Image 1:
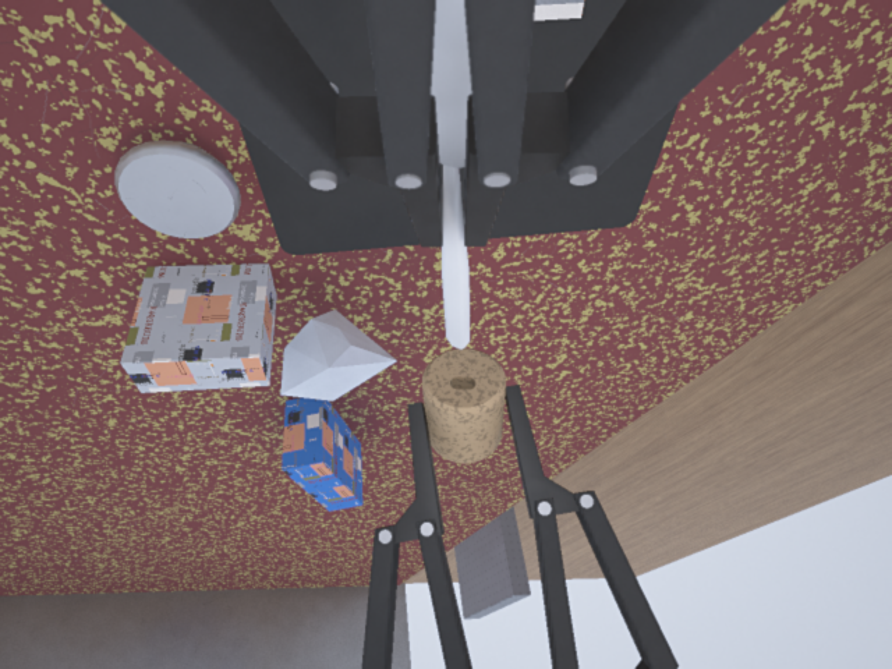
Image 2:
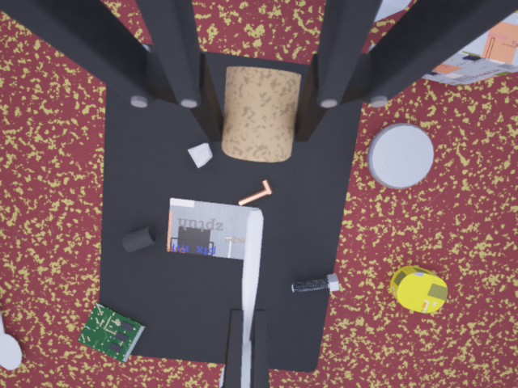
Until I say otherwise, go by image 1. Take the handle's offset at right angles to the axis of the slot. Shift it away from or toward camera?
Away

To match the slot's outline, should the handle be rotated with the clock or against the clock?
against

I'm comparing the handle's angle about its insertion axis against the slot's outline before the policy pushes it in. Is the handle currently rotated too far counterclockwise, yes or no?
No.

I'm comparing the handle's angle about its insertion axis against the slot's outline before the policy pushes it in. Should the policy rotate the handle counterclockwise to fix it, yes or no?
Yes.

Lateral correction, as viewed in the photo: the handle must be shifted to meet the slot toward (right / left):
Right

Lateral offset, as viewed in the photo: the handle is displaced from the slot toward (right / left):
Left

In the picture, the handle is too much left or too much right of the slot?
Too much left

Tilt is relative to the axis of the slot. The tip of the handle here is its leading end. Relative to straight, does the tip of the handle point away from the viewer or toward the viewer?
away

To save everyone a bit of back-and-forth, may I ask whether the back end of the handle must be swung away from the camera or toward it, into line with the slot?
Away

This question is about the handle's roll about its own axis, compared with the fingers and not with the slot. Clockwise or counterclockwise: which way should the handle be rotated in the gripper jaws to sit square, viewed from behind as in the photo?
Counterclockwise

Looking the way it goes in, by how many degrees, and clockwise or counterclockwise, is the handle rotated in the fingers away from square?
It's rotated 27° clockwise away from square.

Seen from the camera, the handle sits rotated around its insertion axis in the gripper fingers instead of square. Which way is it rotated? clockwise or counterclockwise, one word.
clockwise
